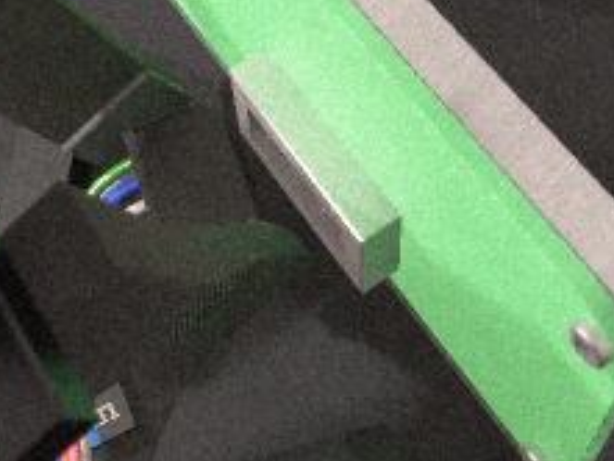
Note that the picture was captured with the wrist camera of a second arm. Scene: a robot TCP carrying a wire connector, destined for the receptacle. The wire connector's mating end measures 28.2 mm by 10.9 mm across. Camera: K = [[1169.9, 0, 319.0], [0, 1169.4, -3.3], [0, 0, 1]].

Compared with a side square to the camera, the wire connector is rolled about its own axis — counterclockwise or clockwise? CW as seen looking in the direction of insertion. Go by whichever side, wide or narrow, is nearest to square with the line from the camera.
counterclockwise
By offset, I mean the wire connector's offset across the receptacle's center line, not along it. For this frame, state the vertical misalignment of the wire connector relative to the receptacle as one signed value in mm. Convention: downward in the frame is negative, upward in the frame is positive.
+5.2 mm
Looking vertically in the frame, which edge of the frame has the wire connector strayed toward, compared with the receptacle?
The top edge
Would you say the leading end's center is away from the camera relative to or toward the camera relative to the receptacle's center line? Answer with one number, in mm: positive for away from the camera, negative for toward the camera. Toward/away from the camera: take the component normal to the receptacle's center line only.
2.5
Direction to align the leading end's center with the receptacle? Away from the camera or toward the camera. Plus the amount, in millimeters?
2.5 mm toward
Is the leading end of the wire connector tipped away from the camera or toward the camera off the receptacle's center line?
toward
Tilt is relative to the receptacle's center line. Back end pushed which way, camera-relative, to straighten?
Toward the camera.
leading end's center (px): (247, 173)
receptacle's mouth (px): (294, 181)
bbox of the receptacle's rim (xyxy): [246, 104, 344, 260]
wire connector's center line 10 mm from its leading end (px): (194, 199)
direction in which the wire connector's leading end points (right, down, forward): [0.90, -0.43, -0.02]
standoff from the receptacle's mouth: 5.6 mm
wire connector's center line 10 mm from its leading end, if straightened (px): (196, 205)
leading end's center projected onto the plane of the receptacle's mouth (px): (275, 156)
